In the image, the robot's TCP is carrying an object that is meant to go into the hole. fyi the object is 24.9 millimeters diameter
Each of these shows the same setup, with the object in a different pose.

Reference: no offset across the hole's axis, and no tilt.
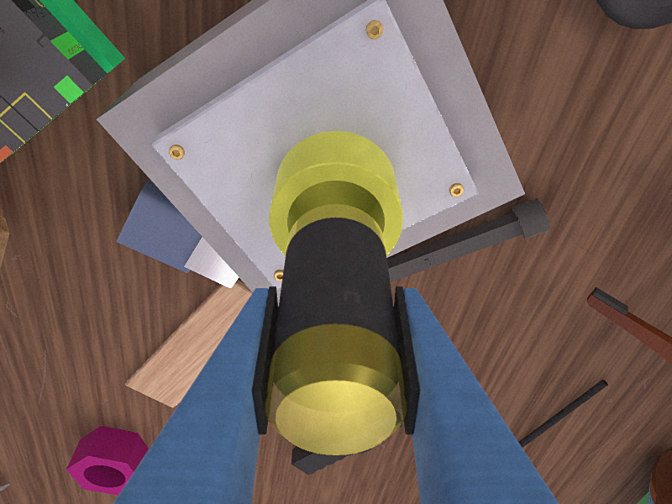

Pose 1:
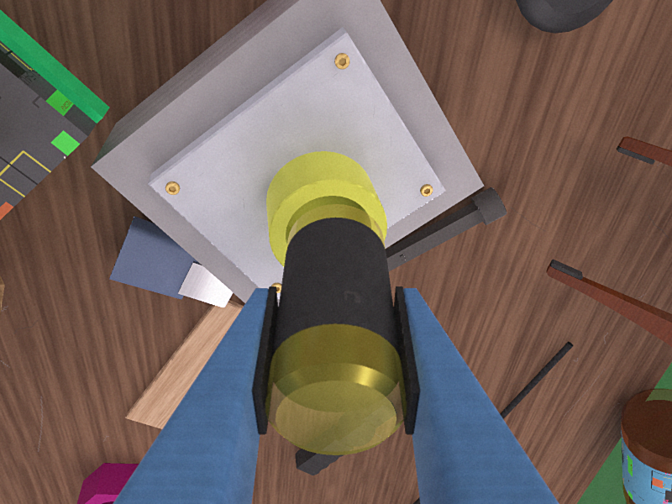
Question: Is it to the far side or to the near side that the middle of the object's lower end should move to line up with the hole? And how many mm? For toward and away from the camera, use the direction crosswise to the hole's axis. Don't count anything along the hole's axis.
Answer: far side, 11.2 mm

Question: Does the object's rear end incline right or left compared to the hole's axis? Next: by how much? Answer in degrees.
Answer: left, 8.7°

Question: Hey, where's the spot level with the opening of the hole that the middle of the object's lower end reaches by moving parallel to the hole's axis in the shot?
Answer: (325,202)

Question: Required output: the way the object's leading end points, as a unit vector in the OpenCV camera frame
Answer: [0.00, -0.58, 0.81]

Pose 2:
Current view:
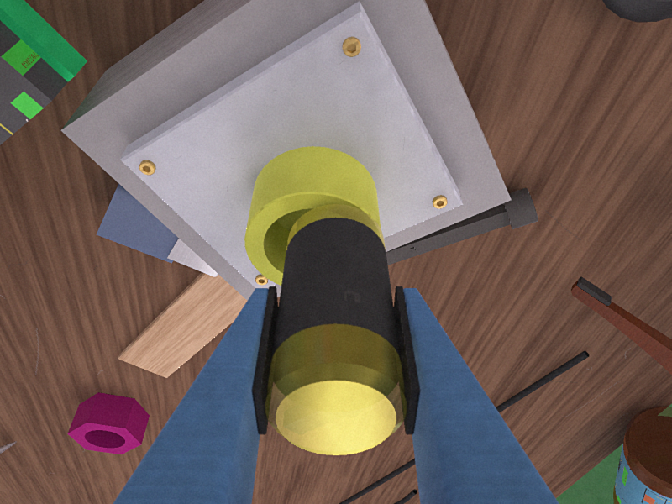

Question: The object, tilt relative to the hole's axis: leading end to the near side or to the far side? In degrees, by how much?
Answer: far side, 8.0°

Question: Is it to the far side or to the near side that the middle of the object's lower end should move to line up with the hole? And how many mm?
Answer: far side, 3.9 mm

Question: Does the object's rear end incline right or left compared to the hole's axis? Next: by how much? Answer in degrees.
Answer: left, 0.6°

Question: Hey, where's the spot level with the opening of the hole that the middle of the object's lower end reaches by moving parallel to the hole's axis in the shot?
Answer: (335,237)

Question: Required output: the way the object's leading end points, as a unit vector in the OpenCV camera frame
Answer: [0.00, -0.58, 0.81]

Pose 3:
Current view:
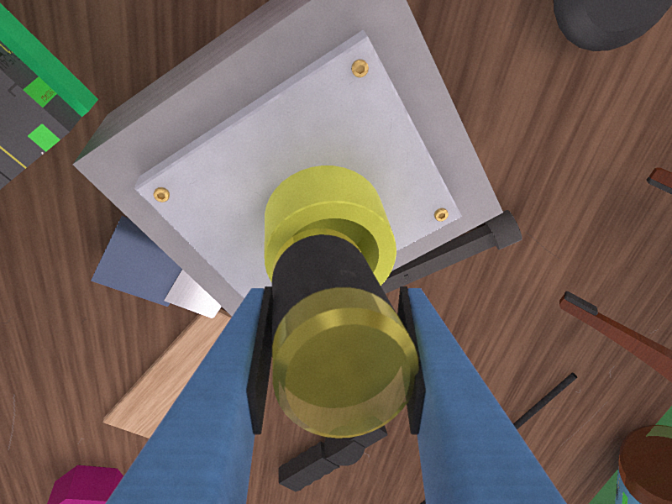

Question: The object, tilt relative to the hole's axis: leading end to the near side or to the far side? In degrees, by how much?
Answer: far side, 18.1°

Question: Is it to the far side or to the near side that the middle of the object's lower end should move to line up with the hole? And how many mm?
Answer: far side, 0.7 mm

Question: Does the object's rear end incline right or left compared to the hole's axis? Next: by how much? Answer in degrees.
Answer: right, 2.9°

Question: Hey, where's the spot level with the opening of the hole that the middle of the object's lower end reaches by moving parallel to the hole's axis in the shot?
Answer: (317,259)

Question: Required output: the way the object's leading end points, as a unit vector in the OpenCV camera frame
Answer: [-0.12, -0.30, 0.95]
